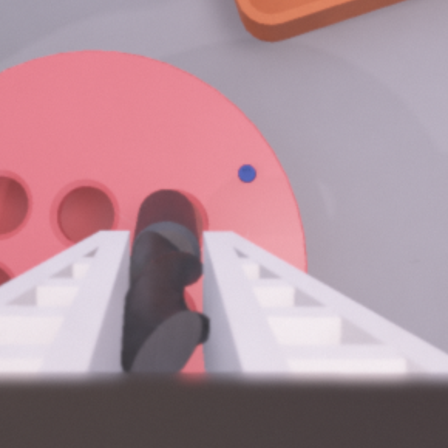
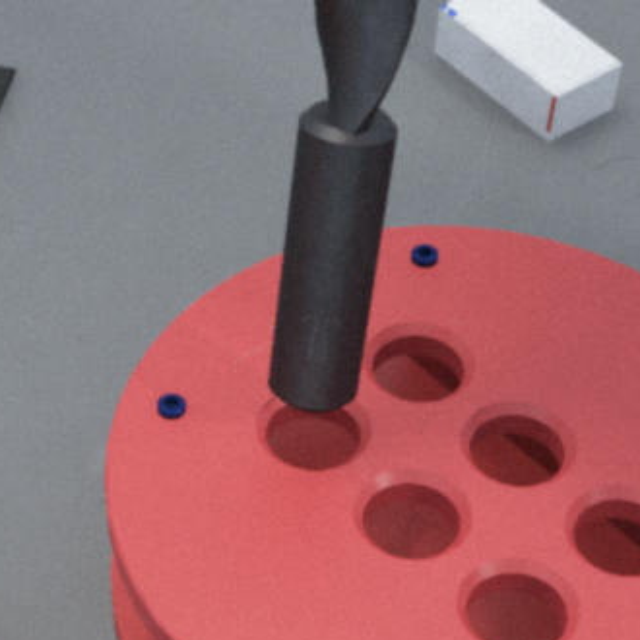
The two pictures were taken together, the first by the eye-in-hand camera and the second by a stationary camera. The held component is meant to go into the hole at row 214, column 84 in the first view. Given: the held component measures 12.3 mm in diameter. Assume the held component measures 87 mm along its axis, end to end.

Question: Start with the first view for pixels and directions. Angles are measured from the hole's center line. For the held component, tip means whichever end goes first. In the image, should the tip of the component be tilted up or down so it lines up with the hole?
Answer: down
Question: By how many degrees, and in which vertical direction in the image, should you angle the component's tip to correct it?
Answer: 14° down
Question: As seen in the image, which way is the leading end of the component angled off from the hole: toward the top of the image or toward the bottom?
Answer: top
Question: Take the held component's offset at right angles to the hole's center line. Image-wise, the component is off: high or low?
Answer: Low
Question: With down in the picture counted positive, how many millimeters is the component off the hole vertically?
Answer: 1.1 mm
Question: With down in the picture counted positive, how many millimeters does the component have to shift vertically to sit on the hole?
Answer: -1.1 mm
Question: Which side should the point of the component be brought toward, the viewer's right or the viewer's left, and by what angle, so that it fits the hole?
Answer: The viewer's right, 7°
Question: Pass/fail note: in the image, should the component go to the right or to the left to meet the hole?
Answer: To the left
